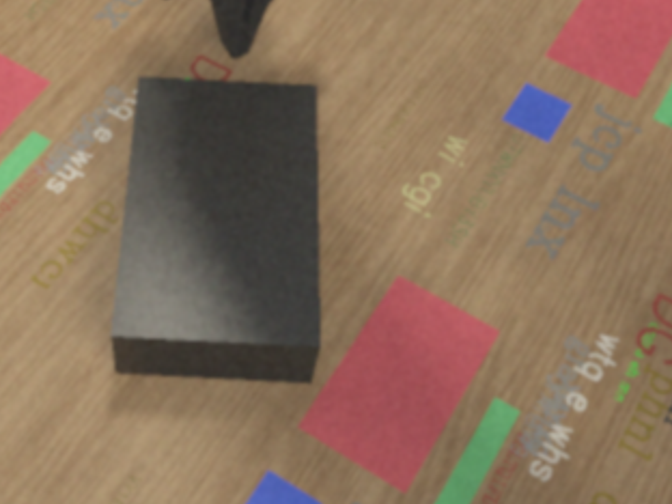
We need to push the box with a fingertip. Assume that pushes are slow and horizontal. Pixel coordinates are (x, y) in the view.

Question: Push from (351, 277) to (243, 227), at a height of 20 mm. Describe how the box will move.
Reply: It slides along with almost no turn.
